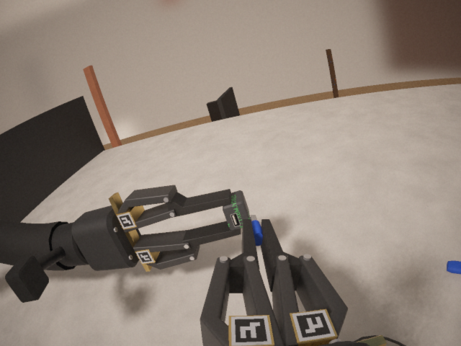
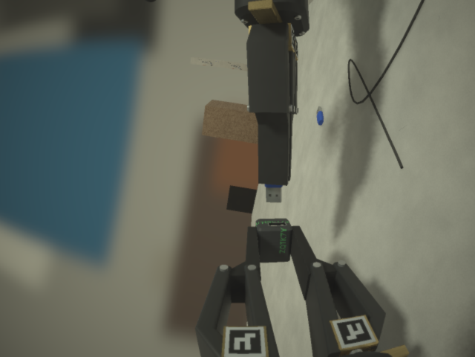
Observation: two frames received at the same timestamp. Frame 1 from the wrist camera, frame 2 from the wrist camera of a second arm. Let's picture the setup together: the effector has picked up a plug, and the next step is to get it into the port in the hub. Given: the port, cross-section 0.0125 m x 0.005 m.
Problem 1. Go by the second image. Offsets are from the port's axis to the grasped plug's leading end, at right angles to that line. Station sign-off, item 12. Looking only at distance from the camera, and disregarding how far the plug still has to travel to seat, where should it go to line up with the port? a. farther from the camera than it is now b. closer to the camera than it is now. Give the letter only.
b
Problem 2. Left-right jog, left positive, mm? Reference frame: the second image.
-3.1 mm
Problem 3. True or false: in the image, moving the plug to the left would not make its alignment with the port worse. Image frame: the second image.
False
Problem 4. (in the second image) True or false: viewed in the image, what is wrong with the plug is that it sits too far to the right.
False
